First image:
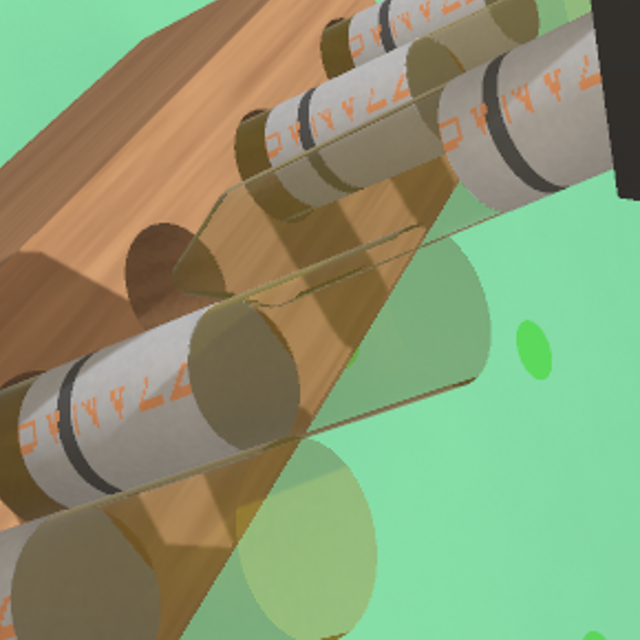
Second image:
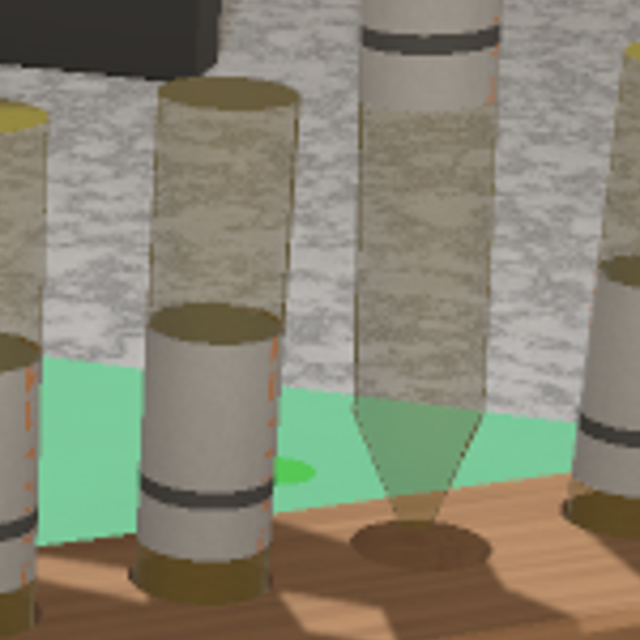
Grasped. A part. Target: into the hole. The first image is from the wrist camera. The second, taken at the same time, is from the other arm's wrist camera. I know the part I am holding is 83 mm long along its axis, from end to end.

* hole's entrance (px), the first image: [178, 288]
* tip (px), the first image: [184, 279]
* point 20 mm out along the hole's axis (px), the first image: [320, 228]
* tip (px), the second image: [415, 525]
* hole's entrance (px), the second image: [421, 545]
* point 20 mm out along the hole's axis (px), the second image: [440, 347]
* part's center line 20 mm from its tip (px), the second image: [421, 326]
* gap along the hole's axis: 1.8 mm
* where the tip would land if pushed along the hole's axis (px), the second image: [413, 543]
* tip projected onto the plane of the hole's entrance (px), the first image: [171, 284]

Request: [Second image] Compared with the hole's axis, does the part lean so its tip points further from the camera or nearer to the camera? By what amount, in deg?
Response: 0°

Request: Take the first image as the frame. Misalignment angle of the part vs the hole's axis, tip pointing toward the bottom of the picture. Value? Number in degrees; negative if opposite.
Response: 1
